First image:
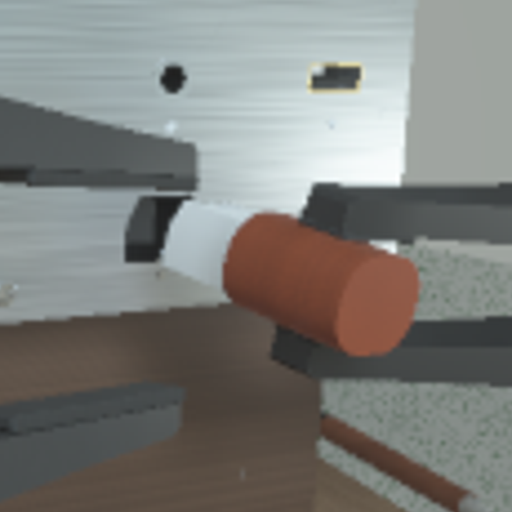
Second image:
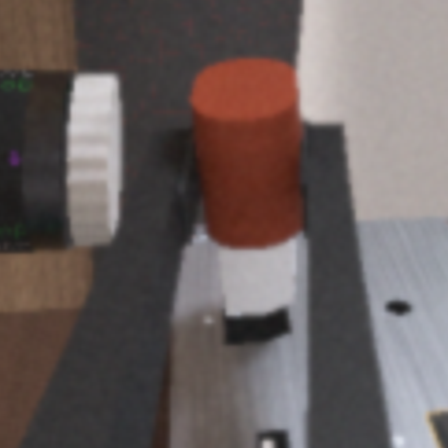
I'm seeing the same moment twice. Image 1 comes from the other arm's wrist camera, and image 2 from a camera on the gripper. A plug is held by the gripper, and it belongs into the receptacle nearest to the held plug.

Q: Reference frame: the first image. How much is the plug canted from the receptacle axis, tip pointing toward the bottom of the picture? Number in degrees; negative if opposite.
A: -3
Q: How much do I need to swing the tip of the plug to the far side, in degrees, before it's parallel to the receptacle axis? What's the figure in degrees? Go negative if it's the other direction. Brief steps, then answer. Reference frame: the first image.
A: If it were straight, the plug would be seen about 37° from end-on
It's seen about 48° from end-on
Its rear end leans 48 - 37 = 11° to the far side, so its tip points to the near side
Answer: 11
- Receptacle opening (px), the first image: (164, 228)
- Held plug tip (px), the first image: (199, 232)
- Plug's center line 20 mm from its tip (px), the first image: (277, 264)
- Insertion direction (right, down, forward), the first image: [-0.51, -0.14, 0.85]
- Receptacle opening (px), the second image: (256, 317)
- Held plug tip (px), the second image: (262, 282)
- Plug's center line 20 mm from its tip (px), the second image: (255, 199)
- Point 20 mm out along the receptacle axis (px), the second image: (259, 227)
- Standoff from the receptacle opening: 9.0 mm
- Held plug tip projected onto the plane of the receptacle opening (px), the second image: (261, 322)
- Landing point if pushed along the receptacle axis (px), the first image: (172, 223)
